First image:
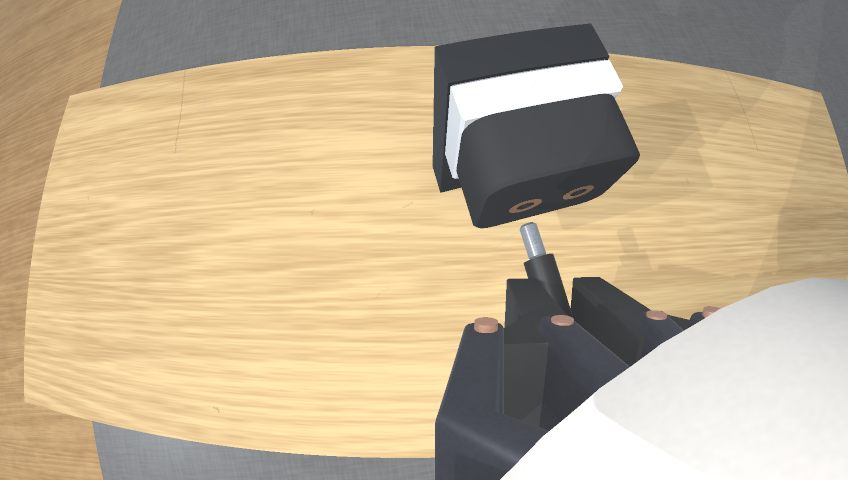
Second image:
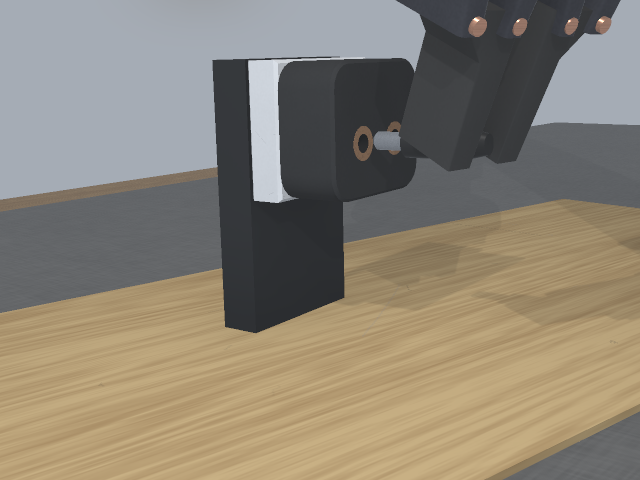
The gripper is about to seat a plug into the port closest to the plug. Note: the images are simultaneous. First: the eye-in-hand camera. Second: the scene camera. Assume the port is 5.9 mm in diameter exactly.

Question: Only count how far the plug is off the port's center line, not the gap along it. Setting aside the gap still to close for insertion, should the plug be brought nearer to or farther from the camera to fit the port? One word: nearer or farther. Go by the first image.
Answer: farther
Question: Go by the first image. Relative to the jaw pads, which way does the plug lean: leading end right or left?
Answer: Left
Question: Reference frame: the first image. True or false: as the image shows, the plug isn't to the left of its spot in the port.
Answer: False
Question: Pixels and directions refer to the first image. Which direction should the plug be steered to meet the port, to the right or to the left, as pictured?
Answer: It should be steered to the right.
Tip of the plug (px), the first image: [527, 224]
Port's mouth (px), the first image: [525, 206]
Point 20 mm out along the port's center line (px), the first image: [545, 267]
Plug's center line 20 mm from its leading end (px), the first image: [547, 287]
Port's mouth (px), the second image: [363, 143]
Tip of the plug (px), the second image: [376, 140]
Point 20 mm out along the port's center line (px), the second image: [419, 146]
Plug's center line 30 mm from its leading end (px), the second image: [466, 143]
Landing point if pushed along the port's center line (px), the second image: [360, 139]
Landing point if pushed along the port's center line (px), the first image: [521, 206]
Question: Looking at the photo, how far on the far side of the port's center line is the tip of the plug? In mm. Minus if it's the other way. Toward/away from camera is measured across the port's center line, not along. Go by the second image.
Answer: -1.9
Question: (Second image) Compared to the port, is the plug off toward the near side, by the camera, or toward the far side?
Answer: Toward the near side, 1.9 mm.
